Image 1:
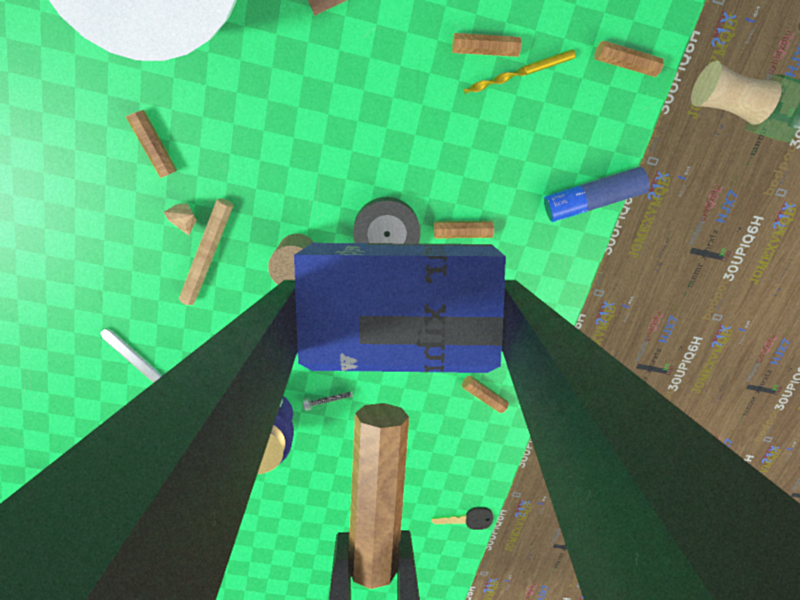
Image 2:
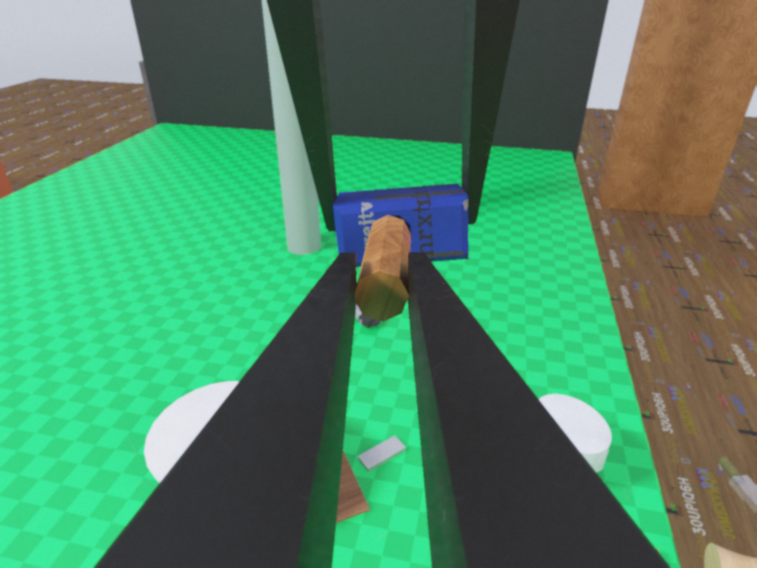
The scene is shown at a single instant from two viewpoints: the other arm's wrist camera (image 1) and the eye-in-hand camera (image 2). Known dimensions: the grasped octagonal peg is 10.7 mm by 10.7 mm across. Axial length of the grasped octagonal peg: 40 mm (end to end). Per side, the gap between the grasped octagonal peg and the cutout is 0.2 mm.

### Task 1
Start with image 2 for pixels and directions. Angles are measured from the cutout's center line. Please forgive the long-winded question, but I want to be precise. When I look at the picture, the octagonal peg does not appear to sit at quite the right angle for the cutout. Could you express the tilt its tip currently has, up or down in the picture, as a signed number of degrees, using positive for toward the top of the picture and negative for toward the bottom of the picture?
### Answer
+3.2°
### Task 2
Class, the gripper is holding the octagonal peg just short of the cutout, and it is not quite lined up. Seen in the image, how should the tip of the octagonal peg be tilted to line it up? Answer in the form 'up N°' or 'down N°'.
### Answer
down 3.2°
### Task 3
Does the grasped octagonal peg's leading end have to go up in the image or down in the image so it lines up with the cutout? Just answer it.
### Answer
down
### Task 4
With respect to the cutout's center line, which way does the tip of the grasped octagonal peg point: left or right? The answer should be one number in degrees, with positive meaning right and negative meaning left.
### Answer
3.2
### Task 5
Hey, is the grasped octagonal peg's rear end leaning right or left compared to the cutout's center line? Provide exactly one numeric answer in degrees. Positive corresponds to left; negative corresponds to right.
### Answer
3.2
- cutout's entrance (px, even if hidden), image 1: [386, 360]
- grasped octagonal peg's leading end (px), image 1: [382, 414]
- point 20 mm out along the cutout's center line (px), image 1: [386, 446]
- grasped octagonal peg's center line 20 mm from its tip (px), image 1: [377, 496]
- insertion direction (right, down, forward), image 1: [0.00, -0.98, -0.22]
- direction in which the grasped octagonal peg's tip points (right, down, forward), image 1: [0.06, -0.96, -0.27]
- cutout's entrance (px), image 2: [392, 234]
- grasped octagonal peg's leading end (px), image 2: [389, 235]
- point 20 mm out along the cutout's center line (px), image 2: [393, 255]
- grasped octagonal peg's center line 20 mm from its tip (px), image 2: [385, 261]
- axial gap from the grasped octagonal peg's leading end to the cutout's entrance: 11.2 mm
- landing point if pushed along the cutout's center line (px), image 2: [389, 225]
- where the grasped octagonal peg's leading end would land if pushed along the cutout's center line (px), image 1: [381, 364]
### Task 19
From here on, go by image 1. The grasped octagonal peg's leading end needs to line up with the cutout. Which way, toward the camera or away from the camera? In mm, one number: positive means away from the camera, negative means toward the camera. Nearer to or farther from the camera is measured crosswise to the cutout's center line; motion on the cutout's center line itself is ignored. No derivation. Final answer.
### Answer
3.0
